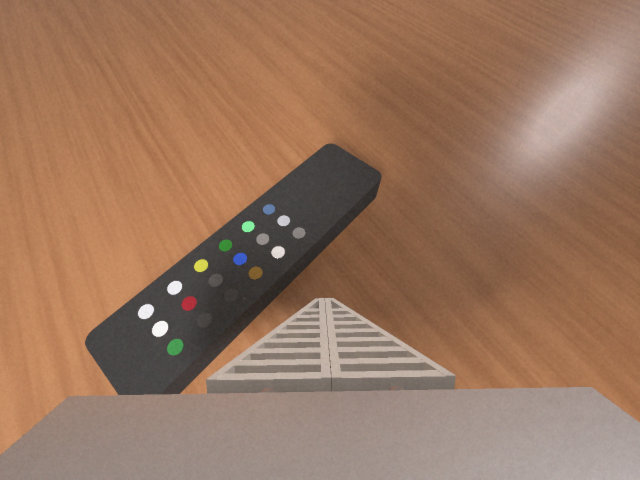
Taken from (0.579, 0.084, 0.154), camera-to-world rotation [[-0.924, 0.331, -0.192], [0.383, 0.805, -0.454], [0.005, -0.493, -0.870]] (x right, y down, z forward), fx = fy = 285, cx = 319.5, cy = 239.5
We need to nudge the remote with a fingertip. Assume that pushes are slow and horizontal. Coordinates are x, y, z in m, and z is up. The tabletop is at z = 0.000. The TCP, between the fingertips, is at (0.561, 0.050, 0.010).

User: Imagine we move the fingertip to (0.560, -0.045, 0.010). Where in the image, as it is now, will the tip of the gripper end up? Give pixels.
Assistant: (270, 181)

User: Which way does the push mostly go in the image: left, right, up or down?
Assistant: up

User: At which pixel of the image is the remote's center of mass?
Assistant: (260, 251)

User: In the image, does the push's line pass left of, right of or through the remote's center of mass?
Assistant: Right of it

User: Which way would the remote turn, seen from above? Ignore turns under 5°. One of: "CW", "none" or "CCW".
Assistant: CCW

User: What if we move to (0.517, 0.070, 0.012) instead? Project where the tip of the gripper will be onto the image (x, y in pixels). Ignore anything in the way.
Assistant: (423, 316)

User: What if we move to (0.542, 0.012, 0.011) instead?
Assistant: (330, 240)

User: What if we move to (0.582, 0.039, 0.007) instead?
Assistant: (278, 312)

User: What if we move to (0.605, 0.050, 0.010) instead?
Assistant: (240, 350)
